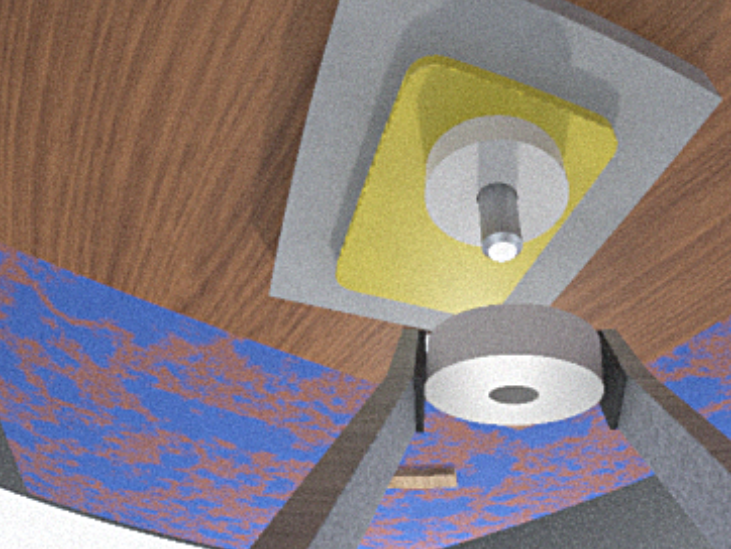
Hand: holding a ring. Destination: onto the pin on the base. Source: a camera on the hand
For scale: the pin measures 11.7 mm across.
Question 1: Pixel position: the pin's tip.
[502, 251]
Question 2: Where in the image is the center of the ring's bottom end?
[513, 348]
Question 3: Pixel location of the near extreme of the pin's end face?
[501, 242]
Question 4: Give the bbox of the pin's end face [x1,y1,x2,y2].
[488, 242, 516, 261]
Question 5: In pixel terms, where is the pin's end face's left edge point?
[488, 253]
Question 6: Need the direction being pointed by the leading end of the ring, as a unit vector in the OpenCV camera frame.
[0.05, -0.87, 0.48]
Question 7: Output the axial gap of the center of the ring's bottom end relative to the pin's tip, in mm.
28 mm
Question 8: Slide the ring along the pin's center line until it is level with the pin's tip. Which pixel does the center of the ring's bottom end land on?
[506, 265]
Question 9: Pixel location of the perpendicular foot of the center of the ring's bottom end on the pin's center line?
[509, 336]
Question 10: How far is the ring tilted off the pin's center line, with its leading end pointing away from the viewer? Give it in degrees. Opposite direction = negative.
-5.2
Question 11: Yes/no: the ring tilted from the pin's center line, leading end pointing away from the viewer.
no
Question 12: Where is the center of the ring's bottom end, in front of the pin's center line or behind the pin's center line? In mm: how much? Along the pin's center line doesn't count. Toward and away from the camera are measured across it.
behind, 6 mm
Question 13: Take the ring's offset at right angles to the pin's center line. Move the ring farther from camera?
No
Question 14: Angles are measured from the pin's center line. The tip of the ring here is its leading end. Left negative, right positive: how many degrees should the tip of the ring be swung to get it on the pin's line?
-3.9°
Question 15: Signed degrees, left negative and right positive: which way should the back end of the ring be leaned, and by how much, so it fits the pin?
+3.9°
